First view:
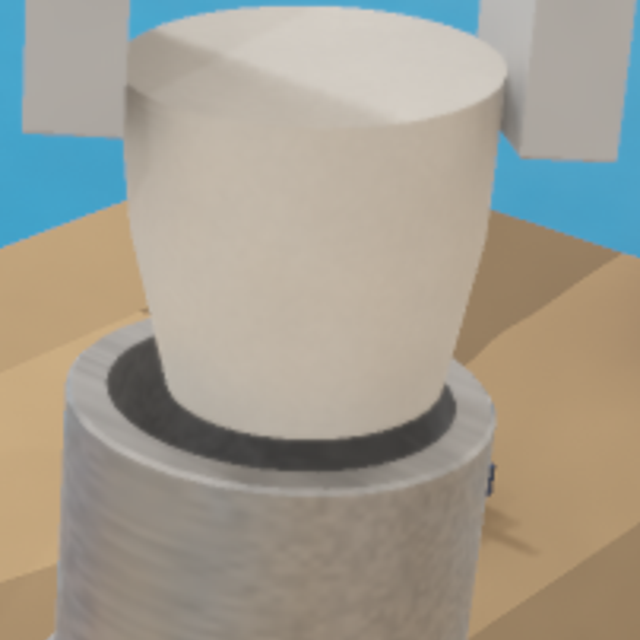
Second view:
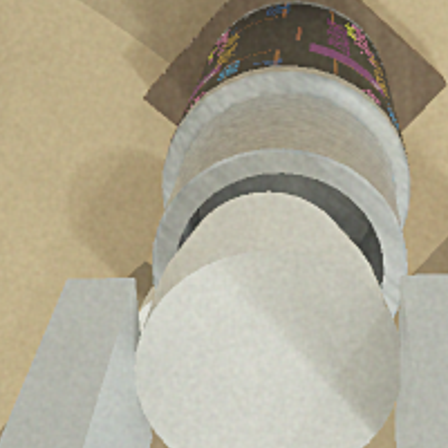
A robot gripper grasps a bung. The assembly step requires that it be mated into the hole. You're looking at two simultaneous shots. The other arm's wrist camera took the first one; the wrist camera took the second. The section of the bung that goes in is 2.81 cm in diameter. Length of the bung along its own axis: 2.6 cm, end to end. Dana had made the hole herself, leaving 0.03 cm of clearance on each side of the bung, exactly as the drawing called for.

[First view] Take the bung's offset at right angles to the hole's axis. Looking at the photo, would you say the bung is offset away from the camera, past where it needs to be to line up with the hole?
No

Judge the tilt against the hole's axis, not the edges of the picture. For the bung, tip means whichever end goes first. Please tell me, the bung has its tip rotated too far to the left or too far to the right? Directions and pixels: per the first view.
Too far to the right.

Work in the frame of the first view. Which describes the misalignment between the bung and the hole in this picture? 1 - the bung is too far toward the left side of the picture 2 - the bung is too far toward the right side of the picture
2

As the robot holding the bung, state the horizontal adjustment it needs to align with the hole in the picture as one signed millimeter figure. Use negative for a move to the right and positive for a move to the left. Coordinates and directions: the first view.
+2 mm
